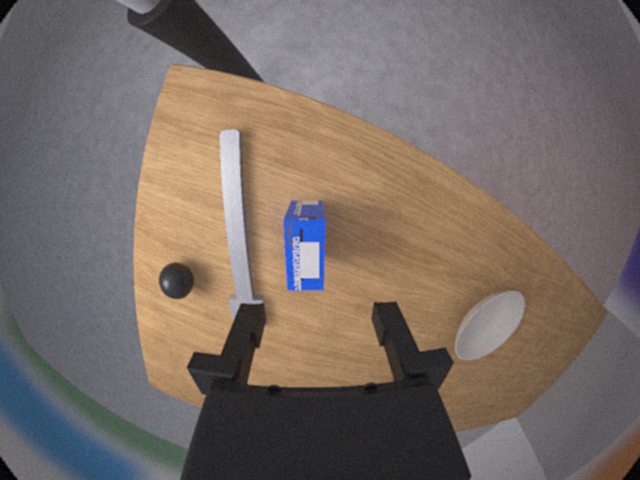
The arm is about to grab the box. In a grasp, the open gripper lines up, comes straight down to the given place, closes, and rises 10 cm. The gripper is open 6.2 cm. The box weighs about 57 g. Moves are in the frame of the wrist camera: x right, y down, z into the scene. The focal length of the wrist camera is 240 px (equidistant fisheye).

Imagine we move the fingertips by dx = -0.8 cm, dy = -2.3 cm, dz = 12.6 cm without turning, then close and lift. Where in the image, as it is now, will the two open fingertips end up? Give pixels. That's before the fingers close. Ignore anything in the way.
(283, 256) and (340, 256)

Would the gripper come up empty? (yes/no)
no

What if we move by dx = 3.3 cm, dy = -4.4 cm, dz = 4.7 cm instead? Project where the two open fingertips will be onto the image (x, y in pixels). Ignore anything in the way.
(321, 236) and (400, 235)

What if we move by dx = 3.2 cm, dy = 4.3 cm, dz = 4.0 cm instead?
(320, 348) and (397, 343)

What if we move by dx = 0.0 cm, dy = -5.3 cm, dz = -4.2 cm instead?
(239, 211) and (396, 210)

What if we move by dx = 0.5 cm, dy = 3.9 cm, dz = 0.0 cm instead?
(276, 369) and (375, 367)

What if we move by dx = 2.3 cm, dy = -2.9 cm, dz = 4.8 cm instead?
(308, 256) and (388, 255)

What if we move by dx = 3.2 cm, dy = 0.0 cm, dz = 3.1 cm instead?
(320, 299) and (404, 295)

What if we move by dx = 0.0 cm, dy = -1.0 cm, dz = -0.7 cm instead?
(261, 298) and (375, 296)

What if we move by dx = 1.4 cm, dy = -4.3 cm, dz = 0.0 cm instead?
(287, 237) and (396, 236)
